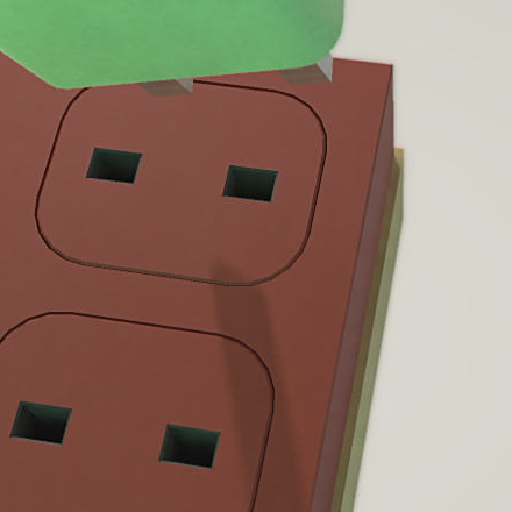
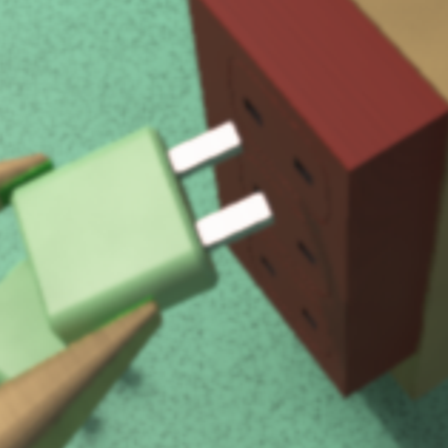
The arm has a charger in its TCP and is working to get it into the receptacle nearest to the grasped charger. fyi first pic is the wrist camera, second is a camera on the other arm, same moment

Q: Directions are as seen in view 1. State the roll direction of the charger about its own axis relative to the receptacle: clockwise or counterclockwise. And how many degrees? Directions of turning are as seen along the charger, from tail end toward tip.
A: 5° counterclockwise
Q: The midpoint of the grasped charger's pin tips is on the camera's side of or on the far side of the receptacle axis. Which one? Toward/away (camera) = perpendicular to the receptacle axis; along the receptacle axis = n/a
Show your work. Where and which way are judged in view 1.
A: View 1: tip at [242, 78], receptacle at [181, 174]
View 2: tip at [253, 170], receptacle at [277, 141]
Let g be the gap along the axis, d the offset away from view 1's camera, and s the offset to the right in view 1
s ≈ 13.1 mm
In view 1 it looks 10.1 mm out along the axis: 0.52 g + 0.85 d - 0.06 s = 10.1
In view 2 it looks 8.4 mm out along the axis: 0.96 g - 0.16 d - 0.23 s = 8.4
Solving: g = 12.7 mm, d = 5.0 mm
So: far side
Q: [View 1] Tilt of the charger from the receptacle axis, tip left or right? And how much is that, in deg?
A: 18° right
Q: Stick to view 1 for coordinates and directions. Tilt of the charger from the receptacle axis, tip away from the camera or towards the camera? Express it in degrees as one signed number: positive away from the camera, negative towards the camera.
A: 5
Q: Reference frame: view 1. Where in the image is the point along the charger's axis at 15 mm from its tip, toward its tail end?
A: [197, 33]
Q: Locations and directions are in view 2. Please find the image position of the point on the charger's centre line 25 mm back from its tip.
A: [158, 215]
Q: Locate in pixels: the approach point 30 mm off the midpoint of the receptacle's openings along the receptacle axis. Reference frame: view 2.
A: [175, 202]
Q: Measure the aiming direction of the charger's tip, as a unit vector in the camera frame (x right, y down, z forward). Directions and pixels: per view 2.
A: [0.91, -0.42, -0.04]
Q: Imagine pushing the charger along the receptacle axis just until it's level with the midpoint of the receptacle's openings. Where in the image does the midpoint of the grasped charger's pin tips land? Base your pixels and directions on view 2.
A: [298, 144]
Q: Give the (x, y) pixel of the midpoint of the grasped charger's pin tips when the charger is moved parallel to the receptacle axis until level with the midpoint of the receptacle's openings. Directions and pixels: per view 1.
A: [253, 125]
